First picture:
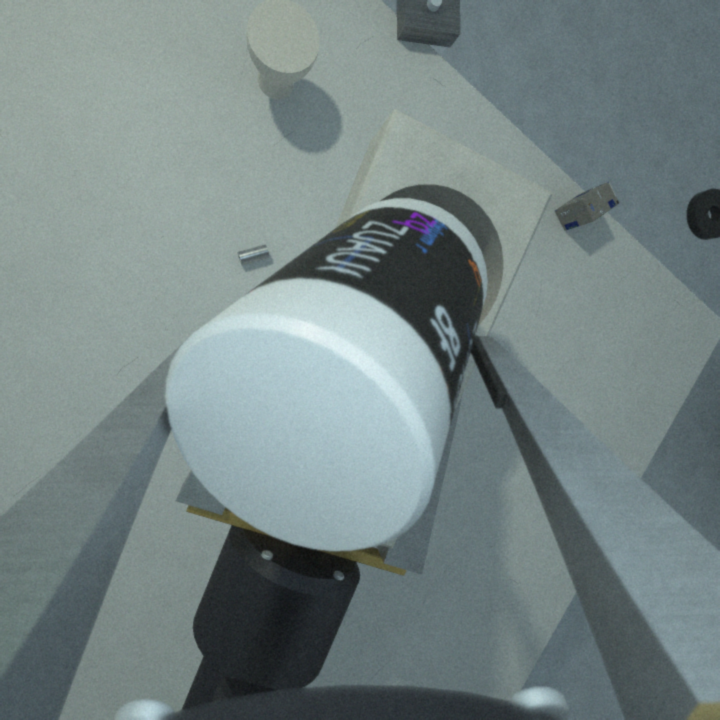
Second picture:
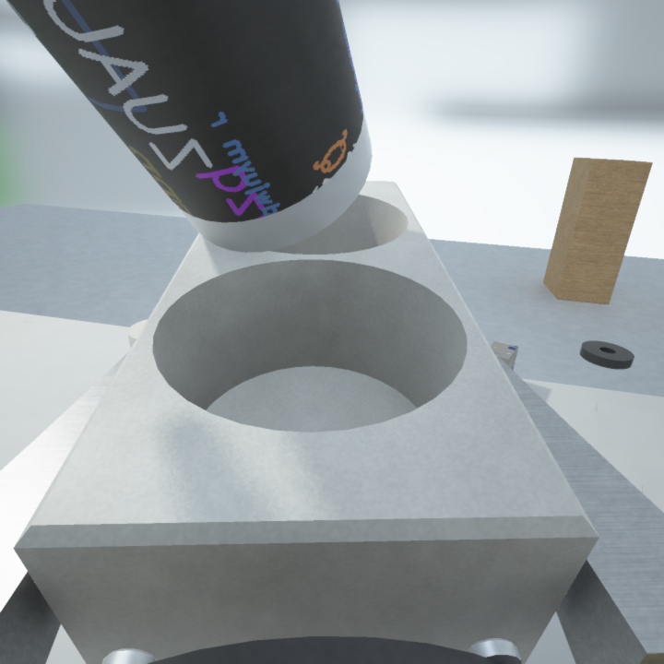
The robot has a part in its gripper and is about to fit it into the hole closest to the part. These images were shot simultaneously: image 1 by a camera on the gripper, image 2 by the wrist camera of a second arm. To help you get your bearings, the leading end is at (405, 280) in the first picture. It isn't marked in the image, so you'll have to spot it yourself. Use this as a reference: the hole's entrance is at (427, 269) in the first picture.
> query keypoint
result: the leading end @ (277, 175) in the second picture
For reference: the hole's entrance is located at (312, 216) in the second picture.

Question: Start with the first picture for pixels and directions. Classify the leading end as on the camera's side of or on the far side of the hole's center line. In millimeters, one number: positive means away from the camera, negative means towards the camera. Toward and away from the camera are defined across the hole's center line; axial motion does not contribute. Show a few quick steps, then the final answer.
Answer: The first picture: leading end at (405, 280), hole at (427, 269)
The second picture: leading end at (277, 175), hole at (312, 216)
Let g be the gap along the axis, d the offset away from the first picture's camera, and s the offset downward in the first picture
s ≈ 4.8 mm
In the first picture it looks -8.5 mm out along the axis: 0.3 g + 0.95 d - 0.04 s = -8.5
In the second picture it looks 12.7 mm out along the axis: 0.95 g + 0.11 d - 0.3 s = 12.7
Solving: g = 16.5 mm, d = -14.0 mm
Answer: -14.0

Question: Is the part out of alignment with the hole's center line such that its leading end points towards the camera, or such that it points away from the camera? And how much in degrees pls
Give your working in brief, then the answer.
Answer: Leading end at (405, 280)
50 mm back along its center line: (365, 338)
If it were straight, that would be at (449, 284)
The difference has a component of 73.3 px towards the camera
At about 3.28 px/mm, that's 73.3 / 3.28 = 22.3 mm
Its rear end leans asin(22.3 / 50) = 26° that way, so its leading end points away from the camera
Answer: 26° away

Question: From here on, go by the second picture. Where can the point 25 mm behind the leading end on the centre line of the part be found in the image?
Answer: (244, 109)

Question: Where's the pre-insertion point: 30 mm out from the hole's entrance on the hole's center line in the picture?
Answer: (312, 126)

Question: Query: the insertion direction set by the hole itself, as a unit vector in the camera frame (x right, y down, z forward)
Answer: [-0.02, 0.84, 0.55]

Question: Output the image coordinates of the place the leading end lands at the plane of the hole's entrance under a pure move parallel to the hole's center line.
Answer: (280, 225)

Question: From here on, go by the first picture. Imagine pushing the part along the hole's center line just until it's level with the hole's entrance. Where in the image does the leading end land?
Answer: (395, 279)
